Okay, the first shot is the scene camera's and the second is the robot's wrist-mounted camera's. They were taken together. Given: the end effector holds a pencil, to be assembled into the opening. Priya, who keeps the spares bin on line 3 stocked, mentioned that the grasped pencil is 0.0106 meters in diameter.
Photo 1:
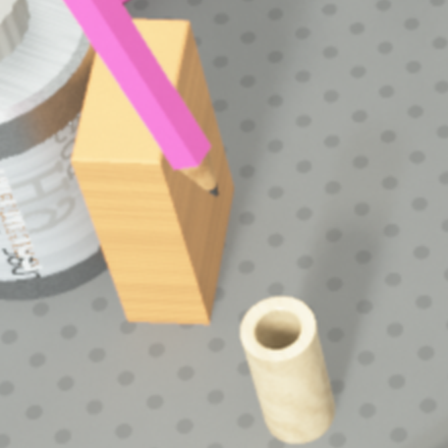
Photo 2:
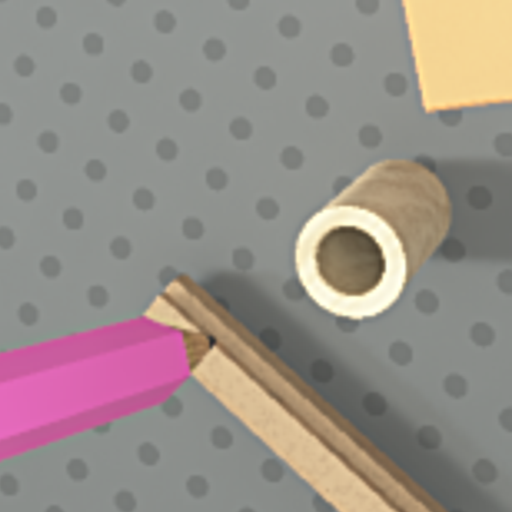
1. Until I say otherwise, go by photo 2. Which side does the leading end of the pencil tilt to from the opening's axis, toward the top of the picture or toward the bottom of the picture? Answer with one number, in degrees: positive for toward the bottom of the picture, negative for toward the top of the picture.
+8.1

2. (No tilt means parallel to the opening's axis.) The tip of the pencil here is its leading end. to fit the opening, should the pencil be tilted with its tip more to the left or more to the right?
left

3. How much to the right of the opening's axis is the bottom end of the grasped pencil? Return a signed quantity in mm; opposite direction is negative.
-4.3

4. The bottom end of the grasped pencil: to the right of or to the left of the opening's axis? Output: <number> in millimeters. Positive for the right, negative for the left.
-4.3

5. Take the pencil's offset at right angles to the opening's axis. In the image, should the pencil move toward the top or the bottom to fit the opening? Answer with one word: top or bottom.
bottom

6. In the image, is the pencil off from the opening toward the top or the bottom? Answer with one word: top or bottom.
top
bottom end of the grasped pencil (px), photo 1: (216, 194)
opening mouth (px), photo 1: (277, 328)
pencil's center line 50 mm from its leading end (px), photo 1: (137, 71)
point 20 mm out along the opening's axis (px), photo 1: (266, 284)
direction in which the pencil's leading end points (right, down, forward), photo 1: [0.21, 0.53, 0.82]
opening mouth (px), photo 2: (350, 261)
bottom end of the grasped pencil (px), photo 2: (212, 340)
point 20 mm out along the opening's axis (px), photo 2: (320, 292)
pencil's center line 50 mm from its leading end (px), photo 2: (39, 394)
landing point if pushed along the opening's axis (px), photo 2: (324, 236)
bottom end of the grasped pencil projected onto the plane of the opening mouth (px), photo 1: (257, 340)
